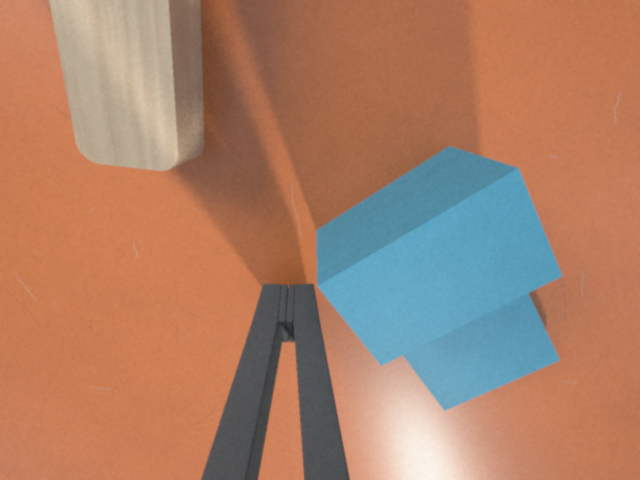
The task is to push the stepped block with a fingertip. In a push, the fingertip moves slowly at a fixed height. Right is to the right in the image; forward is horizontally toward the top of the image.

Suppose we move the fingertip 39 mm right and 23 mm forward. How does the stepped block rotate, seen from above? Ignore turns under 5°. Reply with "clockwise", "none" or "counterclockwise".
clockwise
